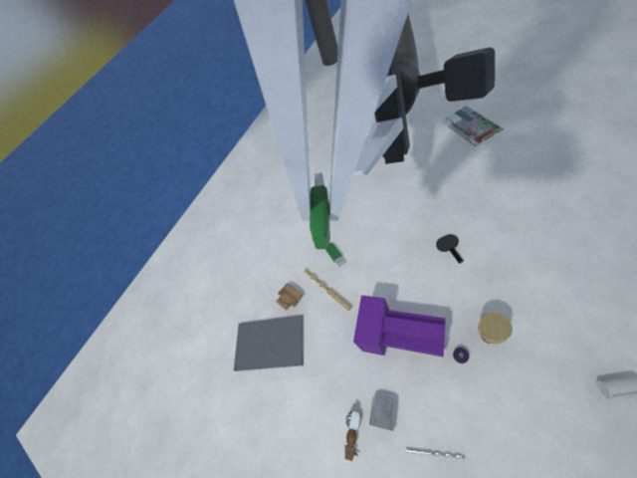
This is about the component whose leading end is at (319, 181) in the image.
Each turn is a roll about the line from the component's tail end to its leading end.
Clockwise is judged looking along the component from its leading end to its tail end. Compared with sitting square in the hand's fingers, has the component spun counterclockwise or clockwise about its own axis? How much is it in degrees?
7° clockwise

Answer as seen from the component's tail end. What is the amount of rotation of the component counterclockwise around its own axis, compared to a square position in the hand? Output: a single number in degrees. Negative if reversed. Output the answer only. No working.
7

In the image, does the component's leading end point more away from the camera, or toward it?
away
